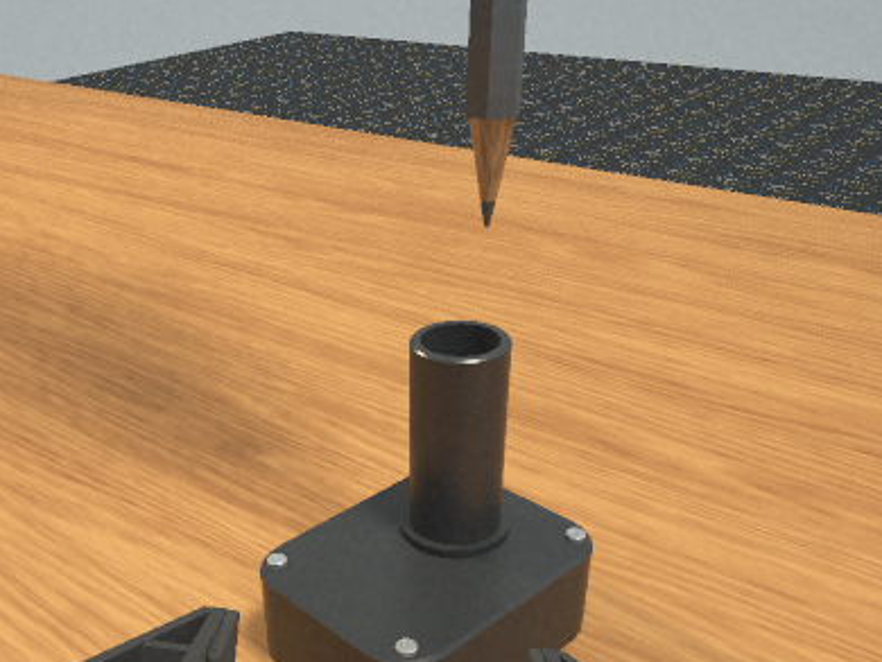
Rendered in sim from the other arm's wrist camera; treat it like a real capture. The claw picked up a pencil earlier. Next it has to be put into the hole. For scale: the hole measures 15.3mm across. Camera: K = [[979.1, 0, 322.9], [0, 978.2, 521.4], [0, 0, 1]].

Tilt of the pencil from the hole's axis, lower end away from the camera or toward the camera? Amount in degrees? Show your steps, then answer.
If it were straight, the pencil would be seen about 72° from end-on
It's seen about 73° from end-on
Its top leans 73 - 72 = 1° away from the camera, so its lower end points toward the camera
=> toward, 1°
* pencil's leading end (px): [486, 226]
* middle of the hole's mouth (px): [460, 339]
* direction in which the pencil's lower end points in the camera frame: [0.04, 0.83, 0.56]
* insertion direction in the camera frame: [0.05, 0.83, 0.56]
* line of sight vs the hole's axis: 66°
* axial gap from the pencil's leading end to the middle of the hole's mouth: 21.1 mm
